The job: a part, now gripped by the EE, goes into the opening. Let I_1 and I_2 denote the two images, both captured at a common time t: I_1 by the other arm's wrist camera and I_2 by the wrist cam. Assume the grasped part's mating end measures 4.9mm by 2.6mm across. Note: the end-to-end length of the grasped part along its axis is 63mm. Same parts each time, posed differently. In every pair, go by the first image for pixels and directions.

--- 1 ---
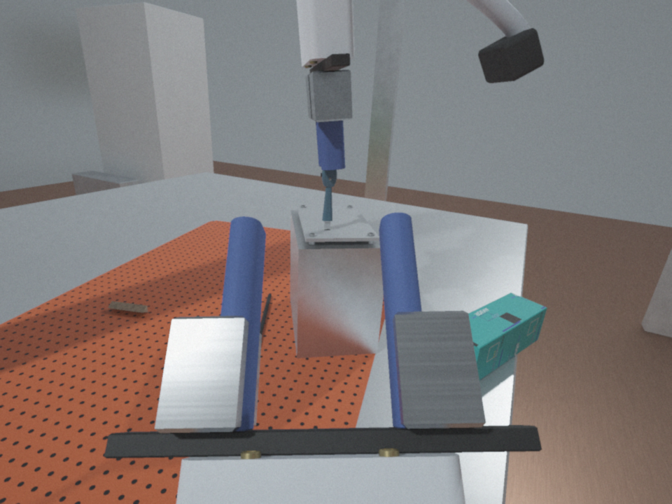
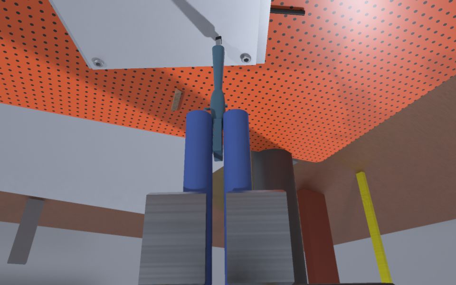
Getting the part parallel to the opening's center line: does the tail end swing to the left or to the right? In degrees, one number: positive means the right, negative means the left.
0.0
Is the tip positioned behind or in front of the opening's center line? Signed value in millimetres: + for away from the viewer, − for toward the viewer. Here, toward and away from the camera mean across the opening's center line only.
0
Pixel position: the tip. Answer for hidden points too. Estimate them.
(327, 227)

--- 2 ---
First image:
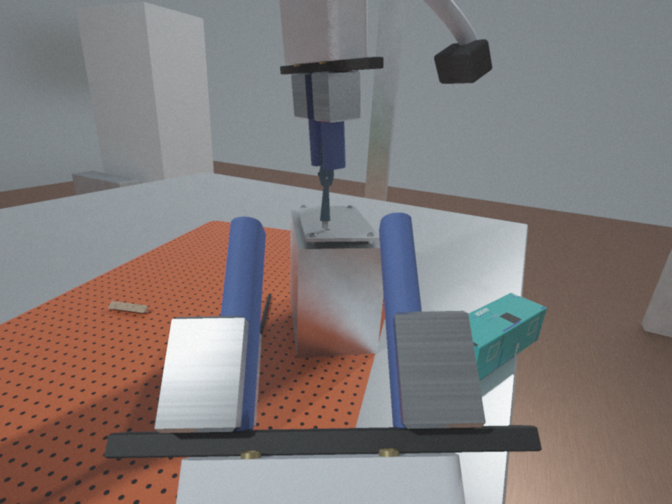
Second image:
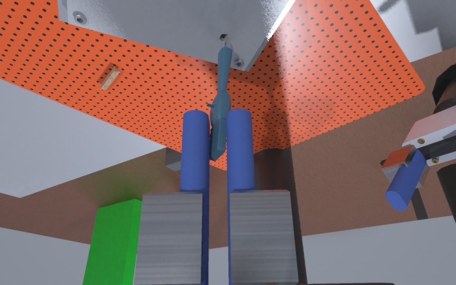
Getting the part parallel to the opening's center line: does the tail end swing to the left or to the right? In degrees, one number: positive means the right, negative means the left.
+0.6
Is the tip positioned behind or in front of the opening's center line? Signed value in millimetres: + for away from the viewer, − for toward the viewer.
-3
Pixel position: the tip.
(324, 228)
